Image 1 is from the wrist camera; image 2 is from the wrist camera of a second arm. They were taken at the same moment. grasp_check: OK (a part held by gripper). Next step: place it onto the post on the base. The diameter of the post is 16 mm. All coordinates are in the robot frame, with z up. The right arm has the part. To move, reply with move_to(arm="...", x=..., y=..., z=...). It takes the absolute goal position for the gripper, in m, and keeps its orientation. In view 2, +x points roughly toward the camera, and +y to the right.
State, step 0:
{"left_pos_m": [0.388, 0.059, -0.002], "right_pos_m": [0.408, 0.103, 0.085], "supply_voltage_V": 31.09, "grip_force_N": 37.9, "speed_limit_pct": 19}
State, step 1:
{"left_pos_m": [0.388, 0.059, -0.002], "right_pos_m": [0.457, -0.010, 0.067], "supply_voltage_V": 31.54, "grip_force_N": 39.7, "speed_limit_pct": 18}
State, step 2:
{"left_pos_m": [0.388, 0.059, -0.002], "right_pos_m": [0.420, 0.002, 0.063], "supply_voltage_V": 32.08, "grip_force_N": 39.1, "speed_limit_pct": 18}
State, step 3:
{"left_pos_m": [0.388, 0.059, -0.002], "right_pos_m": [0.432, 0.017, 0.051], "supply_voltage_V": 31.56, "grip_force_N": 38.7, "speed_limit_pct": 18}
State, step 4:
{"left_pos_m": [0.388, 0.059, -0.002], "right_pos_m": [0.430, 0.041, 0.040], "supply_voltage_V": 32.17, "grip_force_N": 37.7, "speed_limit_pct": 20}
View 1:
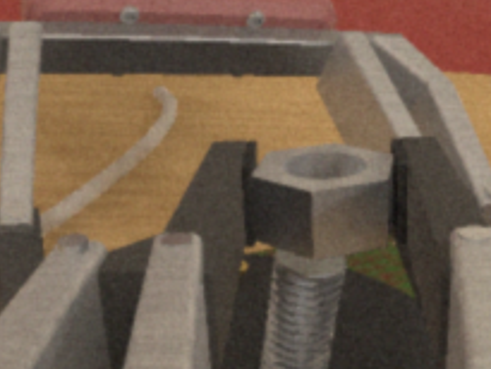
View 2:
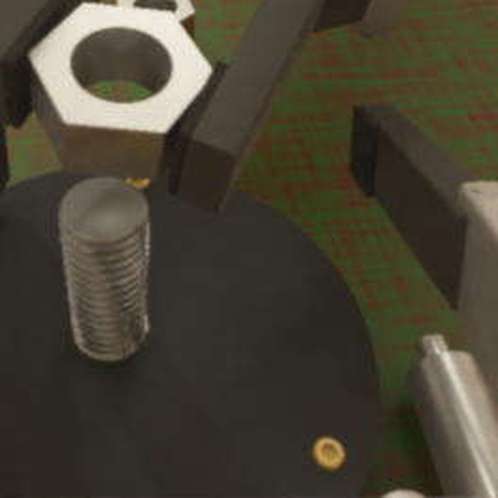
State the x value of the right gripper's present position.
0.430 m
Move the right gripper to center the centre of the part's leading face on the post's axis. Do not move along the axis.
move_to(arm="right", x=0.439, y=0.038, z=0.040)
